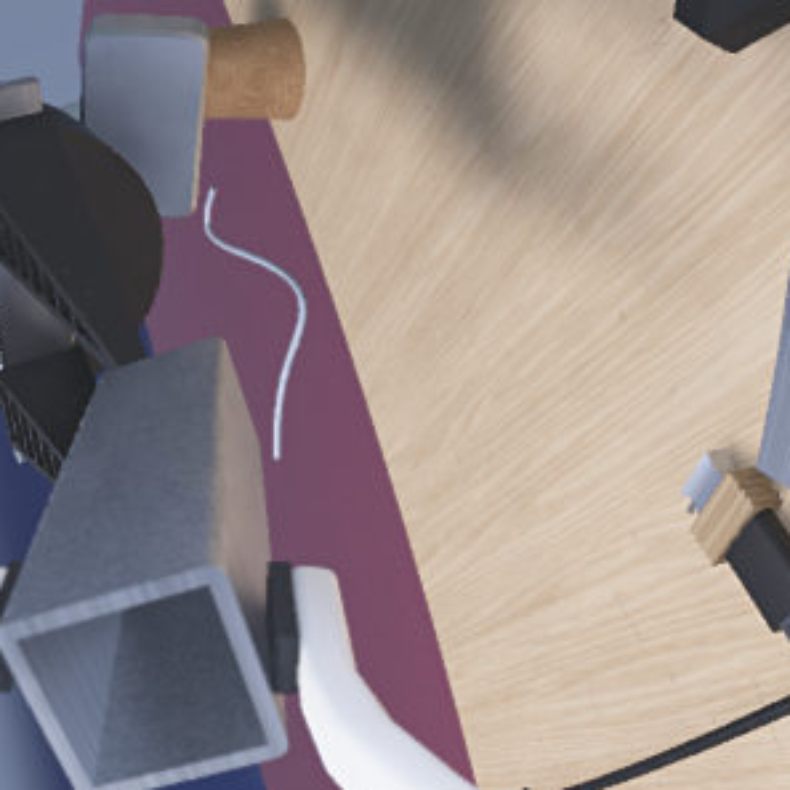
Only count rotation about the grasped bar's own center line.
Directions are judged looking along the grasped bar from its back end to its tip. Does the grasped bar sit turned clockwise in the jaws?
No
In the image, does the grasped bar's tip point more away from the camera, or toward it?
Away
